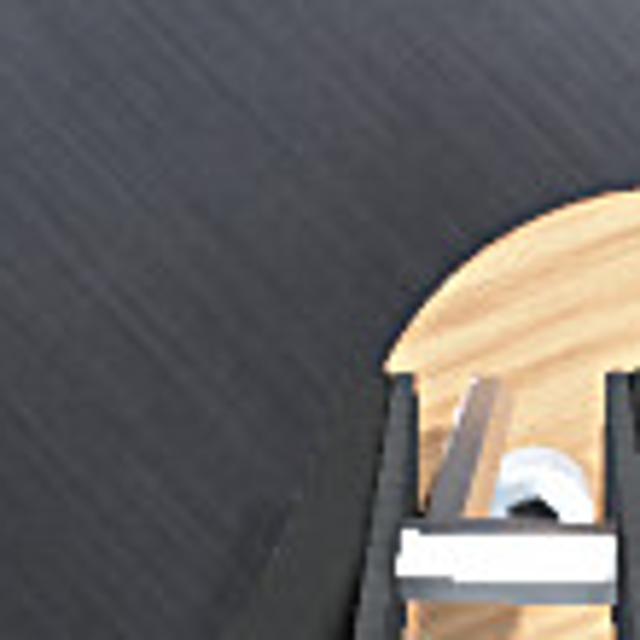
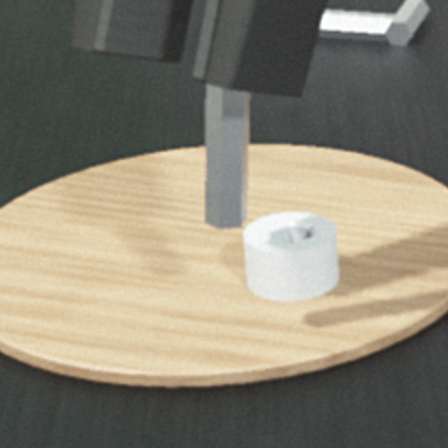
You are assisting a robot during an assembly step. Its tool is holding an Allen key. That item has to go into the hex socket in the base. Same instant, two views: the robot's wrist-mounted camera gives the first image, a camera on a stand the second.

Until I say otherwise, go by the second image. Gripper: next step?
Swing the Allen key's back end 4.7 degrees left, pivoting on its tip. Turn it 19.9 degrees counterclockwise, as seen from its back end. Move the Allen key 8.2 mm right and 13.7 mm to the far side. Then guide it straight in.
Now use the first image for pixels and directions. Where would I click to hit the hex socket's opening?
(534, 528)
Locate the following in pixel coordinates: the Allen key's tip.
(489, 396)
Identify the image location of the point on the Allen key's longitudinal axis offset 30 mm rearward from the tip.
(451, 525)
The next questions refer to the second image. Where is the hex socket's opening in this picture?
(290, 232)
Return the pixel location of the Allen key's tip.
(225, 223)
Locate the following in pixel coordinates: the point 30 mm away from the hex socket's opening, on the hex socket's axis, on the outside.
(277, 28)
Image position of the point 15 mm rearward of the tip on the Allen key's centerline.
(227, 114)
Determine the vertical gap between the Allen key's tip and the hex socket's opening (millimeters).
8.6 mm
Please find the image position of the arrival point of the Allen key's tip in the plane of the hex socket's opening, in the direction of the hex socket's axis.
(230, 282)
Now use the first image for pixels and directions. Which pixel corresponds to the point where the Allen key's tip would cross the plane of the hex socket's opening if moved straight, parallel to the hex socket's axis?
(493, 376)
